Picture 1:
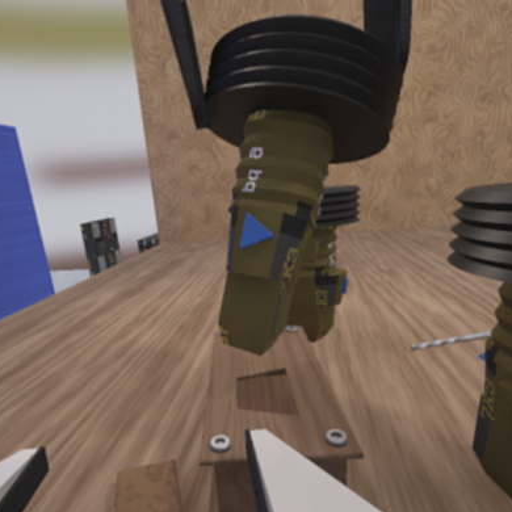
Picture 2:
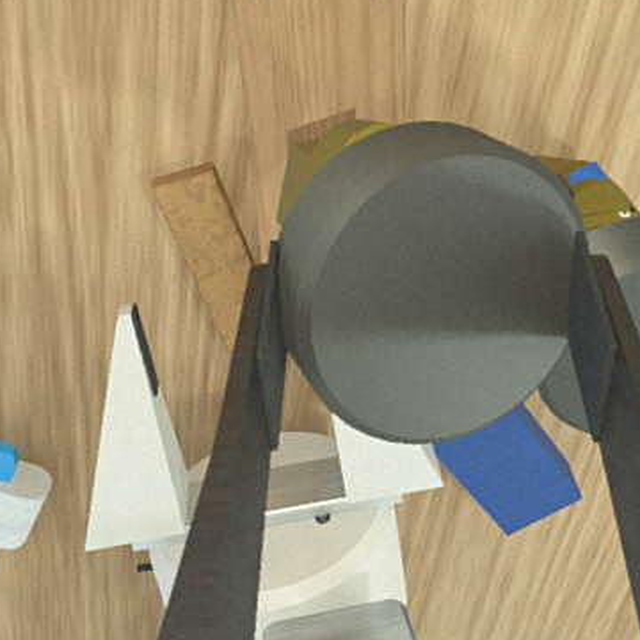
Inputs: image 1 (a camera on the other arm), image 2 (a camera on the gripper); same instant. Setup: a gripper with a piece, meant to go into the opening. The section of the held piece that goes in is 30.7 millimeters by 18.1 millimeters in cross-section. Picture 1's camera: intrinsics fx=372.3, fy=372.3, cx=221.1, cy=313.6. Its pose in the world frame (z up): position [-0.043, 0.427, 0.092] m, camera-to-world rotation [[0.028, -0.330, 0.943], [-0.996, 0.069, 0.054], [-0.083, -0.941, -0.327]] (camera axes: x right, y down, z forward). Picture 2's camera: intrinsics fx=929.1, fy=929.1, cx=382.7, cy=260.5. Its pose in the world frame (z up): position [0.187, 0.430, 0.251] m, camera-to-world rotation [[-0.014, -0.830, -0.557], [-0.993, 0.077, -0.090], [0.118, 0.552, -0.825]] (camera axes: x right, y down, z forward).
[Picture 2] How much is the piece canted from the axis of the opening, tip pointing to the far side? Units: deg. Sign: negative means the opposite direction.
12

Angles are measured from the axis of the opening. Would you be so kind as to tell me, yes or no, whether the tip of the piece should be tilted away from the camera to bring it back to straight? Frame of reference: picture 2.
No

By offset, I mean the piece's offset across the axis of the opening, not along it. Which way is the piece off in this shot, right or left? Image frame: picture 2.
It's off to the left.

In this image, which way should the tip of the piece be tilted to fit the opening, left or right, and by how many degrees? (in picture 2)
Right, 16 degrees

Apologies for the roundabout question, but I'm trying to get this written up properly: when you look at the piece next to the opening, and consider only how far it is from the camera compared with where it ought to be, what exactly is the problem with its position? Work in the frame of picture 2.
It's too close to the camera

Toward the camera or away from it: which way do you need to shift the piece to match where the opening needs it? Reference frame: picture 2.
Away

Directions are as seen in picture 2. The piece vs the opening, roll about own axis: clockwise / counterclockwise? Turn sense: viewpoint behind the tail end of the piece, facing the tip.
Clockwise
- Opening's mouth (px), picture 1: (264, 390)
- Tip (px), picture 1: (248, 345)
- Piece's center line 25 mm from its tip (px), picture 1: (263, 271)
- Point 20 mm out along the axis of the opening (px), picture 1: (261, 336)
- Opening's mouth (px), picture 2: (323, 162)
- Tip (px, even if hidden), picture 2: (309, 179)
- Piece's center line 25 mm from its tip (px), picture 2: (341, 207)
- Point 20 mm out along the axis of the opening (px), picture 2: (328, 198)
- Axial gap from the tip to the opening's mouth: 15.6 mm
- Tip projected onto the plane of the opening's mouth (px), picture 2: (306, 152)
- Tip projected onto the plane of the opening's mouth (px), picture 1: (251, 386)

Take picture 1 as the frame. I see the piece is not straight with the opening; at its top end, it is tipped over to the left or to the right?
It is tipped to the right.

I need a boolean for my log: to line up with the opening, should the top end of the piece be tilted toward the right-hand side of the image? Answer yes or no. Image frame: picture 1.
no
